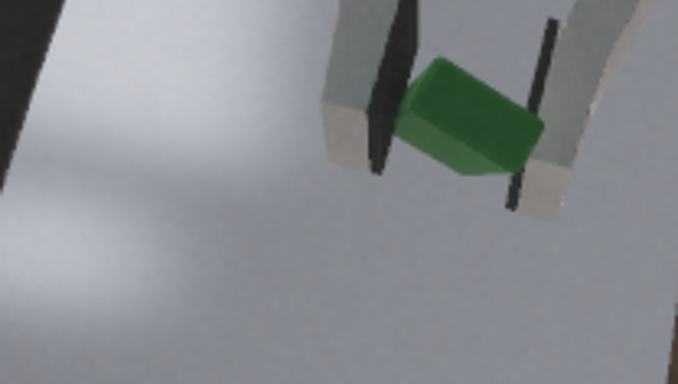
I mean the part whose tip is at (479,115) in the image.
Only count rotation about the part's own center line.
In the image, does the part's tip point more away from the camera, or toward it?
Toward
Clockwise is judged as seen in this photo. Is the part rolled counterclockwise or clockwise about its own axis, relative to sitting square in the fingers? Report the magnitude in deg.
16° clockwise
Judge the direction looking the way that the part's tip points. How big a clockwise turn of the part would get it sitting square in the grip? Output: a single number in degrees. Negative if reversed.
16
